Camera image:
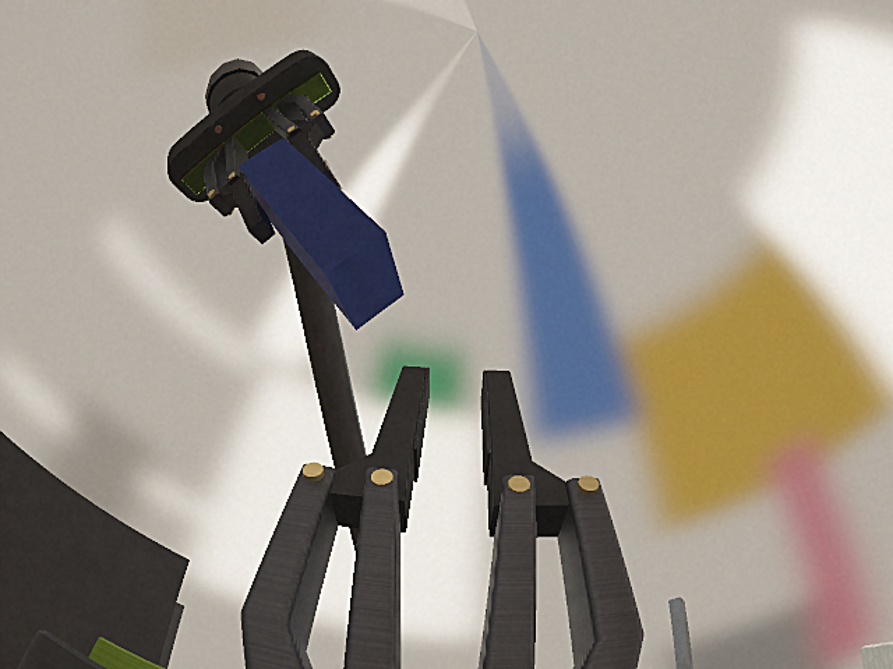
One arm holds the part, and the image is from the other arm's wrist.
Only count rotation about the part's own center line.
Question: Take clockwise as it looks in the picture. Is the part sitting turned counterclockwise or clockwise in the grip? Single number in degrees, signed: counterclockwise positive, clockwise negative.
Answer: -11
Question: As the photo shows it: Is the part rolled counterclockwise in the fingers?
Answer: No
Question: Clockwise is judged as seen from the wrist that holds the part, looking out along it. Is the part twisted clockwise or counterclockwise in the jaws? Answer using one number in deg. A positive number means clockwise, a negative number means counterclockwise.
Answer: -11
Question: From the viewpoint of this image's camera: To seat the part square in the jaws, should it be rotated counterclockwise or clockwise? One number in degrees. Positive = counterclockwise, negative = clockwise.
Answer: 11
